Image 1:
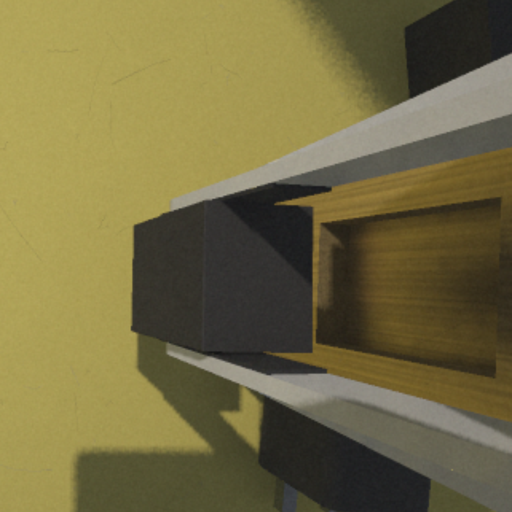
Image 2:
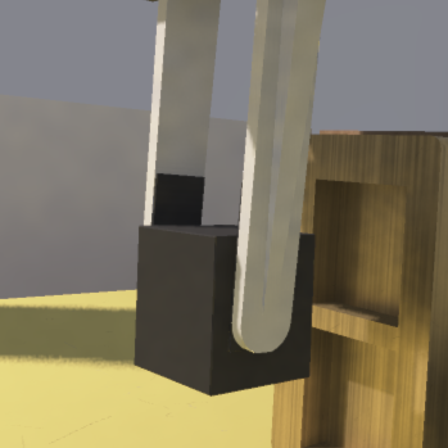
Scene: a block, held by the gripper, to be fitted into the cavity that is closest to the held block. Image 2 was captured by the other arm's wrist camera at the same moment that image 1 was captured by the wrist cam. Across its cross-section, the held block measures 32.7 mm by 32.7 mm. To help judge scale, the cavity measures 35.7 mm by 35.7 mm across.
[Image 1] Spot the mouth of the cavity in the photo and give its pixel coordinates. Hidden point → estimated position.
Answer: (389, 284)
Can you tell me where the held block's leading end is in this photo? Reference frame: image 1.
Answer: (254, 280)
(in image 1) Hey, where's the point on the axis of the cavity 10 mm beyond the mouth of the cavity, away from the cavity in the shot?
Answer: (353, 283)
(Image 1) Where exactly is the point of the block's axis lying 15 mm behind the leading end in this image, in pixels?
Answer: (201, 278)
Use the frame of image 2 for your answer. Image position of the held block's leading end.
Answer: (270, 296)
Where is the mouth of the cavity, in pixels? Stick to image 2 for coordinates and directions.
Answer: (354, 249)
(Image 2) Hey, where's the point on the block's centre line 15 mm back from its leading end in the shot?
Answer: (216, 301)
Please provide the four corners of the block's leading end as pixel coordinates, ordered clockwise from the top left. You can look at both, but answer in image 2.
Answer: (234, 224), (316, 234), (310, 377), (229, 351)
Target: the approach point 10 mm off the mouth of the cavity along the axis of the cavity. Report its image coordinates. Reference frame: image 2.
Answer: (325, 250)
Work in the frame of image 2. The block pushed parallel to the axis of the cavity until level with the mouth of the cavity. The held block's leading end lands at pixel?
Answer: (352, 288)
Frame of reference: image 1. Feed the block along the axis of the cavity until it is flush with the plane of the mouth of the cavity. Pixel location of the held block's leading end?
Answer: (343, 283)
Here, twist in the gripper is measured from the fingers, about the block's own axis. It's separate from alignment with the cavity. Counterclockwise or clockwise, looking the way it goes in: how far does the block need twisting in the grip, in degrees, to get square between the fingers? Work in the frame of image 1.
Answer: clockwise, 2 degrees
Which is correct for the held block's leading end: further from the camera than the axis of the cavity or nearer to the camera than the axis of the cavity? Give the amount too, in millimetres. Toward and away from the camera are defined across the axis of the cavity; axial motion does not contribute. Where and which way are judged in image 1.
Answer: Further, 10.7 mm
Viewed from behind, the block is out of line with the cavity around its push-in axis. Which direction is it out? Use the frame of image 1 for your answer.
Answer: Counterclockwise
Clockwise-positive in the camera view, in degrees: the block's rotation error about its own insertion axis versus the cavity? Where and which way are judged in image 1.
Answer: -2°
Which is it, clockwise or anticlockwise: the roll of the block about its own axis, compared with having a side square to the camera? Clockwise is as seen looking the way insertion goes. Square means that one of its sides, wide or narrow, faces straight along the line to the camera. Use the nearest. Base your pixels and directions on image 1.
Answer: Anticlockwise
